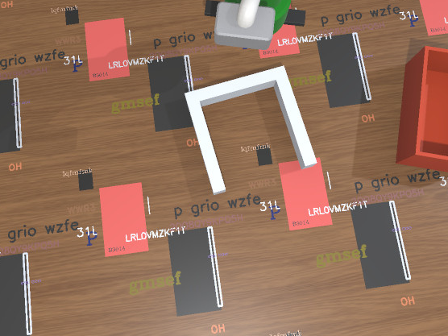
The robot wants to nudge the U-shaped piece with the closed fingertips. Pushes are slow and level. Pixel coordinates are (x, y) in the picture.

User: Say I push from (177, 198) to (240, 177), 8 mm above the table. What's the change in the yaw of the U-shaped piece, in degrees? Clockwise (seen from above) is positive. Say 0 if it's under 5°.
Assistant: -18
